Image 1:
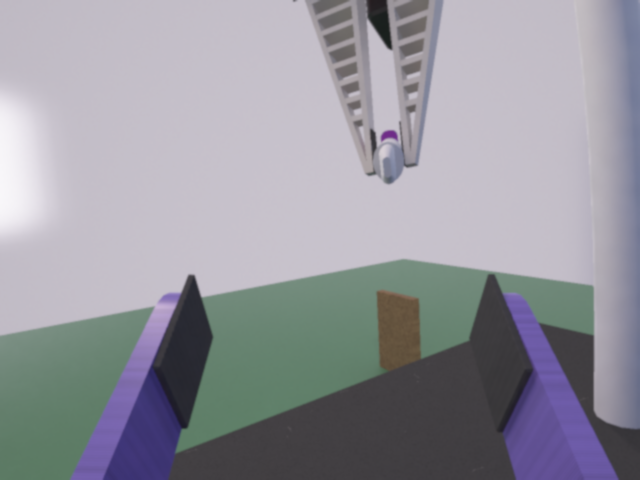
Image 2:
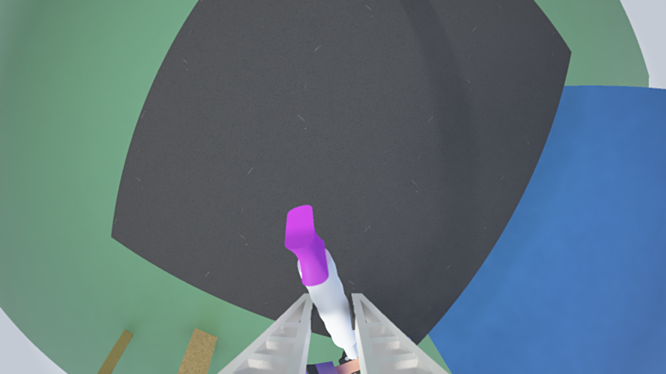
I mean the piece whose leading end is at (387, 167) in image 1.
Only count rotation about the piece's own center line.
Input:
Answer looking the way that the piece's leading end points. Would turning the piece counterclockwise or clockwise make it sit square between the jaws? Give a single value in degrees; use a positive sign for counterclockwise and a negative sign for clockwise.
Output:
-7
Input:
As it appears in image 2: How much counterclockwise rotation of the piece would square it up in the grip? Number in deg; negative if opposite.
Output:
-7
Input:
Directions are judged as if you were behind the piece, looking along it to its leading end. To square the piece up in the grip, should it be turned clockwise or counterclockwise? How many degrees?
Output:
7° clockwise
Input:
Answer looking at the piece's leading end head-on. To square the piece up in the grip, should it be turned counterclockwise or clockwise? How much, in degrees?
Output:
7° counterclockwise
